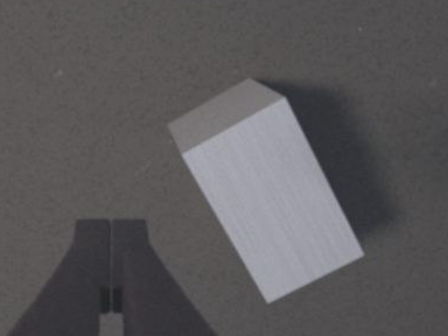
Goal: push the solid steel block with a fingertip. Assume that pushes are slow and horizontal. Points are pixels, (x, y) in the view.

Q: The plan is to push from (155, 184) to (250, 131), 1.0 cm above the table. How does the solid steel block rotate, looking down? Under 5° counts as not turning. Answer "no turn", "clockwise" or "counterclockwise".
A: clockwise
